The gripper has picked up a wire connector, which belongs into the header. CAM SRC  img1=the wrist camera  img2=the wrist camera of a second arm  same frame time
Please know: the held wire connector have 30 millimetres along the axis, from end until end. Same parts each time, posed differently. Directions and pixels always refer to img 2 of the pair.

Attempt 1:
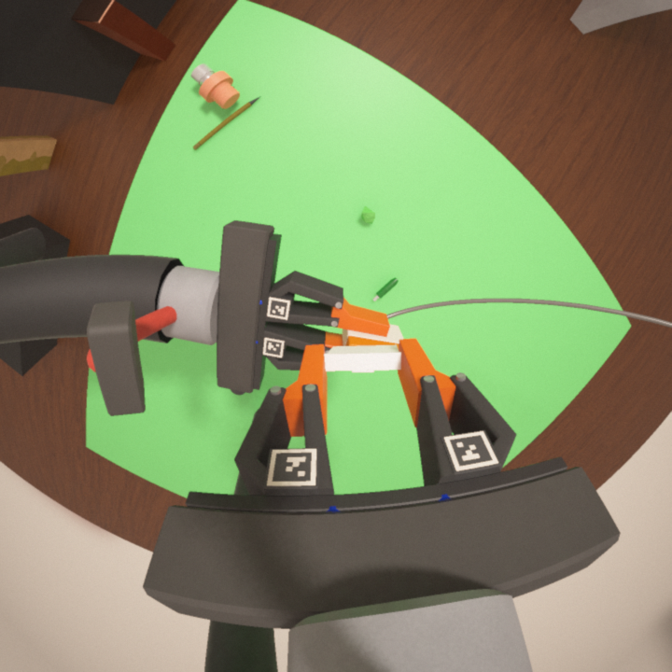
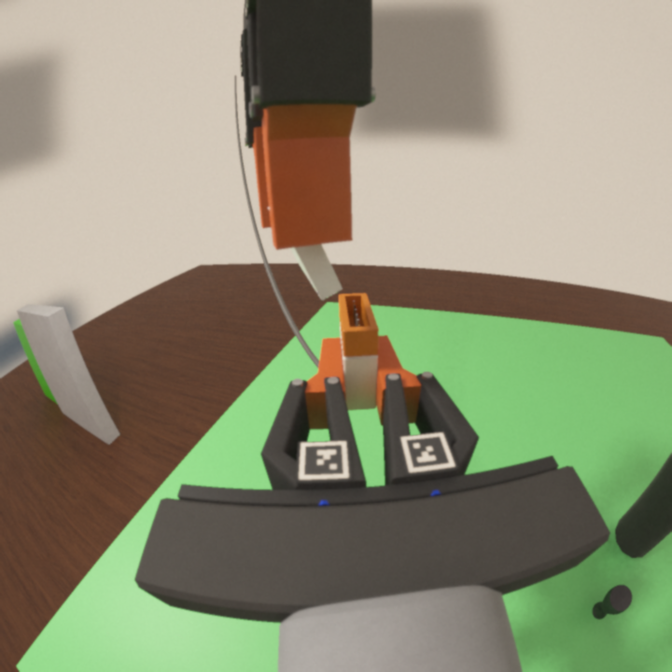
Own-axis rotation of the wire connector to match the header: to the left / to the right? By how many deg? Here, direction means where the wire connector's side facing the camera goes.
15 deg left
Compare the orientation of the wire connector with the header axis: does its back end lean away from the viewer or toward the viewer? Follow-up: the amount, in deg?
15 deg toward
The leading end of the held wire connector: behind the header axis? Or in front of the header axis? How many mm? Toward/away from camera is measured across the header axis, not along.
17.3 mm in front
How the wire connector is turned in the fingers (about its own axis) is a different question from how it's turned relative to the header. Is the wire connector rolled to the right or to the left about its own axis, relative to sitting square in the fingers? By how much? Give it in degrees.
1 deg left
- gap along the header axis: 23.4 mm

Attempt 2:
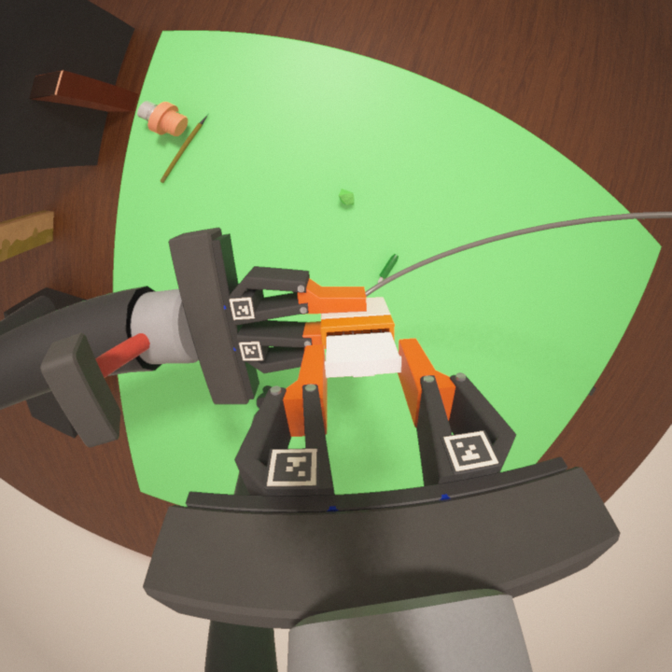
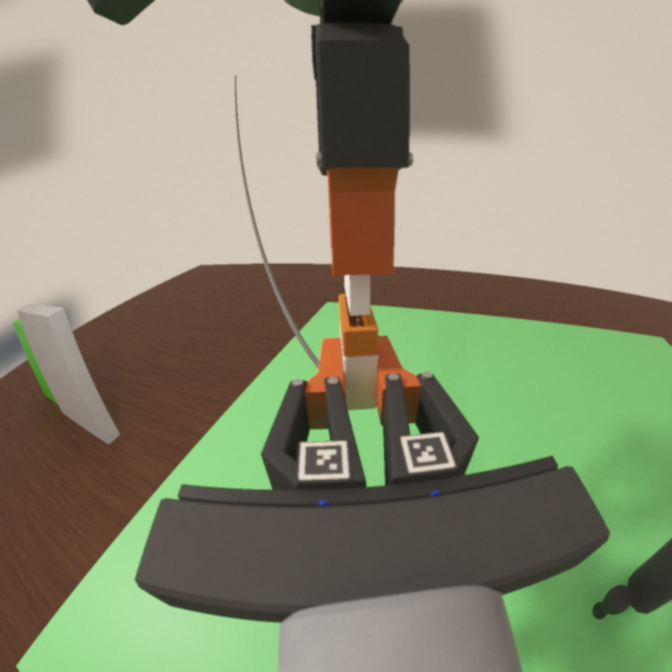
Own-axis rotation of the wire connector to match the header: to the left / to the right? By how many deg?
0 deg
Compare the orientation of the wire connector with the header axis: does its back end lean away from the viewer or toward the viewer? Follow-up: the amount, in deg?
0 deg
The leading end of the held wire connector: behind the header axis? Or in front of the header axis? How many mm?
0.0 mm
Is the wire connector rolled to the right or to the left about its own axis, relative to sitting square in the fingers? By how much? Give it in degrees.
0 deg
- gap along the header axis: 5.2 mm

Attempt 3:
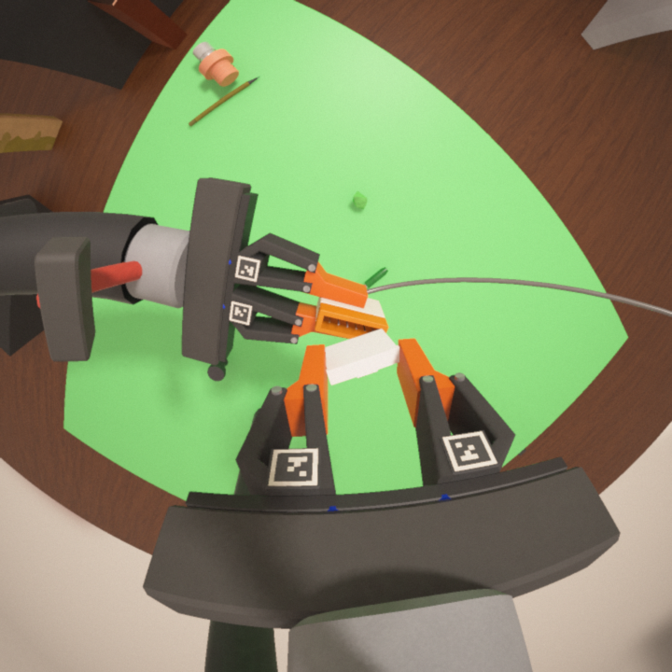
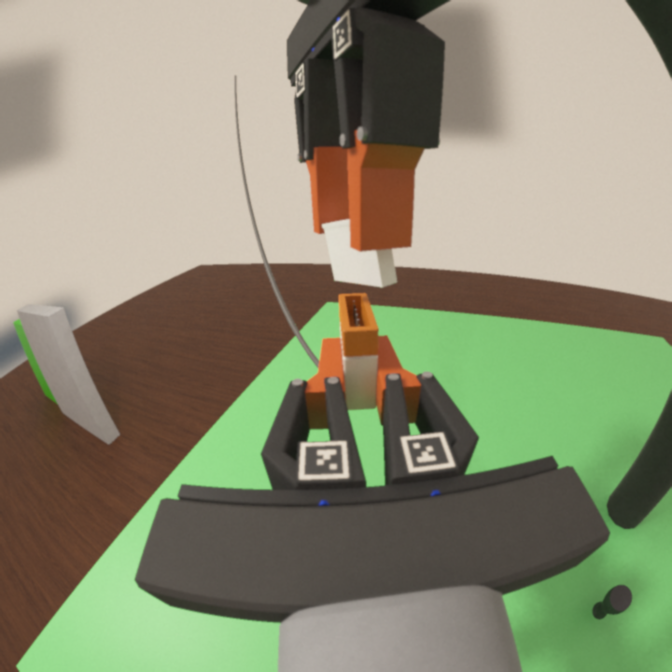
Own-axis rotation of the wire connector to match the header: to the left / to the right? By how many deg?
31 deg left
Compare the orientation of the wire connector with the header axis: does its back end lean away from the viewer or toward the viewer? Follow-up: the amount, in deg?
5 deg away
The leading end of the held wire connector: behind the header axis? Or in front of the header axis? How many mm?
1.4 mm behind
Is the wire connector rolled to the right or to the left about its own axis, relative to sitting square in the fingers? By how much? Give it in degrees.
12 deg right
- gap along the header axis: 13.8 mm
